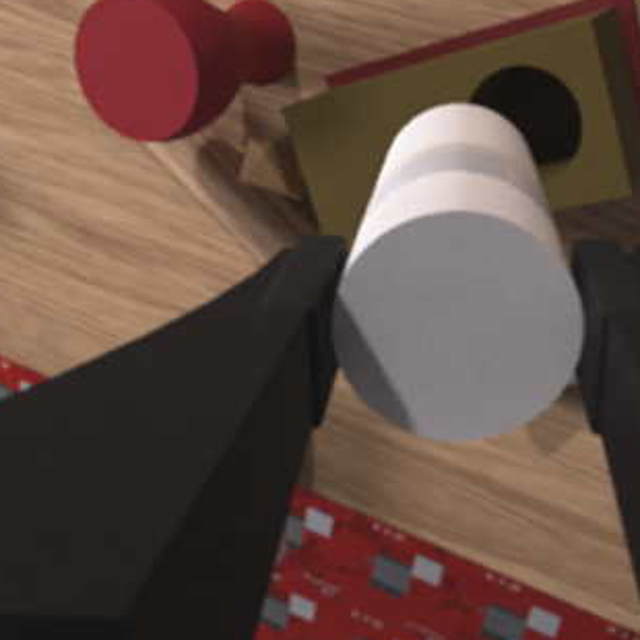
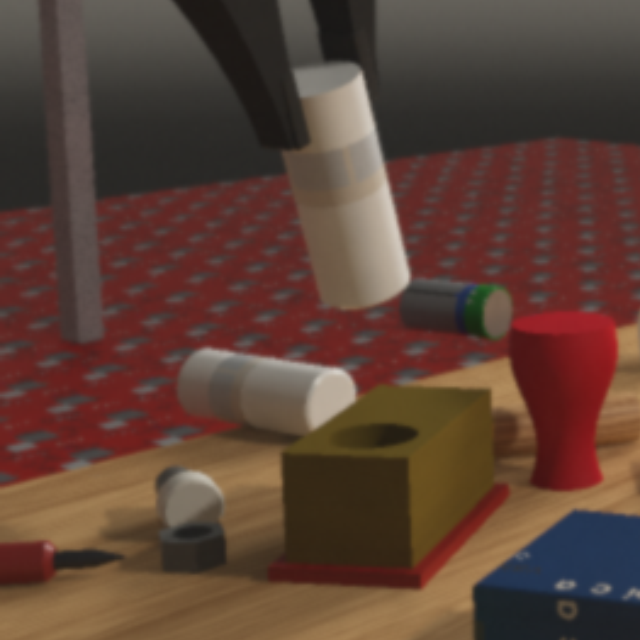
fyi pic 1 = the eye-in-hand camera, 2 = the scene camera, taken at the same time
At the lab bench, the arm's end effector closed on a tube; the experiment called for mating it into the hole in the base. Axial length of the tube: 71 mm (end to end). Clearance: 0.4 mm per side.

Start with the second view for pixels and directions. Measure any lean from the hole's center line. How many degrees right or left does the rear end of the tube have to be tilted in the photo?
10° right.
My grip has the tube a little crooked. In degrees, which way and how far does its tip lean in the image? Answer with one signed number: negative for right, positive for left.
-10°
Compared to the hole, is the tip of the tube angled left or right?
Right.
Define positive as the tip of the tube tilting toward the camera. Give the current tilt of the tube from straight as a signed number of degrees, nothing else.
-15
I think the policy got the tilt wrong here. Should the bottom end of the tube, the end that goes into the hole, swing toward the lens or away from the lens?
toward
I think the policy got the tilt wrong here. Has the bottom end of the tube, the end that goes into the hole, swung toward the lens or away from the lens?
away
